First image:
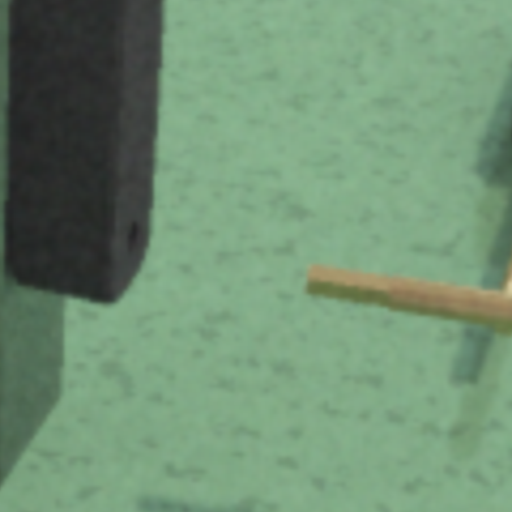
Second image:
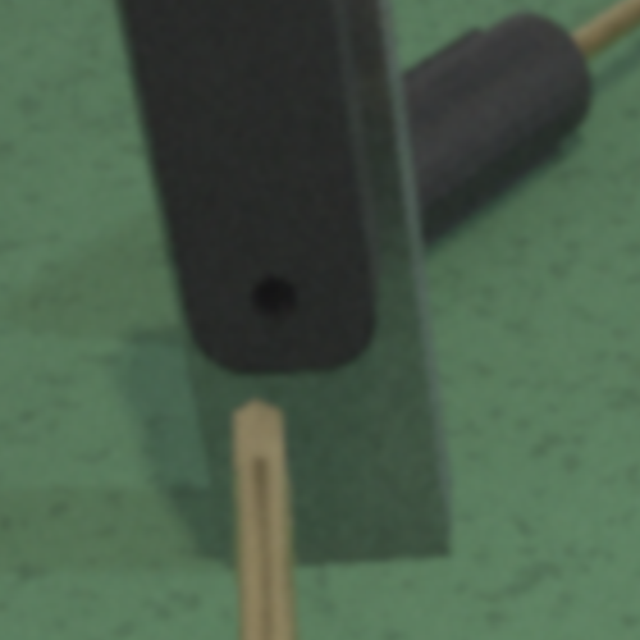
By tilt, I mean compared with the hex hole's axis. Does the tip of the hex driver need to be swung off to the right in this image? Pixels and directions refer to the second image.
Yes.
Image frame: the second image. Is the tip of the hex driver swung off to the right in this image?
No.
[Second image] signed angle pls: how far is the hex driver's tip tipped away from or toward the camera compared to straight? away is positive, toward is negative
+2°
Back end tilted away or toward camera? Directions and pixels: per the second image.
toward
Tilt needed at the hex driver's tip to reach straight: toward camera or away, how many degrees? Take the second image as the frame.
Toward, 2°
